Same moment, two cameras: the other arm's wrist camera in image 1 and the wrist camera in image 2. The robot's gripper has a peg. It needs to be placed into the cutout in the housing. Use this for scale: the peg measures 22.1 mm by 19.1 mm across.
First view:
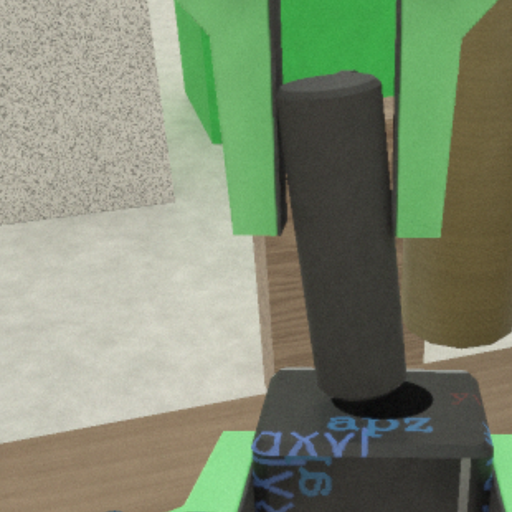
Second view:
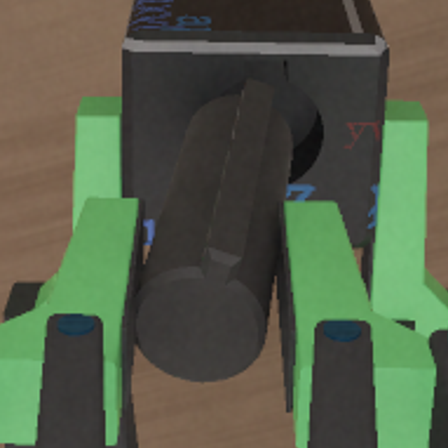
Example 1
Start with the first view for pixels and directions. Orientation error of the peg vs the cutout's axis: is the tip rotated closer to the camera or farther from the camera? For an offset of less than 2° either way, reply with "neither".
Farther

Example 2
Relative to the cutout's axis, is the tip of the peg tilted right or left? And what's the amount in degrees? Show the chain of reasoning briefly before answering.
Tip at [362, 381]
50 mm back along its center line: [333, 136]
If it were straight, that would be at [364, 131]
The difference has a component of 29.8 px left
At about 5.46 px/mm, that's 29.8 / 5.46 = 5.5 mm
Its back end leans asin(5.5 / 50) = 6° that way, so its tip points right
Answer: 6° right

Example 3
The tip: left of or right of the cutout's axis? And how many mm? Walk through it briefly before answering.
Tip at [362, 381], cutout at [382, 398]
Gap along the axis ≈ 3.7 mm
Pushed straight in, it lands at [362, 397]
Its miss has a component of 20.2 px left
Scale that way ≈ 4.69 px/mm
Offset = 20.2 / 4.69 = 4.3 mm
Answer: 4.3 mm left

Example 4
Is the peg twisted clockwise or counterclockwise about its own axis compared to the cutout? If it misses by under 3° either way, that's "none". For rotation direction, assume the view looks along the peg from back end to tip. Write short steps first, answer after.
Across its tip, its midline runs from [325, 380] to [400, 383]
Matched to the cutout, that would run from [322, 385] to [401, 378]
So it's rolled about 16° clockwise
Answer: Clockwise
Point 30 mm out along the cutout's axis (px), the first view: [384, 258]
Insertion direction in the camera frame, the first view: [-0.01, 0.88, 0.47]
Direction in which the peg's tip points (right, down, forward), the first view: [0.10, 0.84, 0.53]
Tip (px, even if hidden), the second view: [239, 142]
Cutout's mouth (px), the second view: [263, 134]
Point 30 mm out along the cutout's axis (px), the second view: [268, 204]
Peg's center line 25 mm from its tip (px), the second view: [224, 210]
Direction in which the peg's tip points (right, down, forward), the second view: [0.13, -0.49, 0.86]
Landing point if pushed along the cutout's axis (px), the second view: [239, 134]

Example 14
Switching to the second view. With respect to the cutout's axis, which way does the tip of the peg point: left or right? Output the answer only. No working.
Right

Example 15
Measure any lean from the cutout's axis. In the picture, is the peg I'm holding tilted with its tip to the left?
No
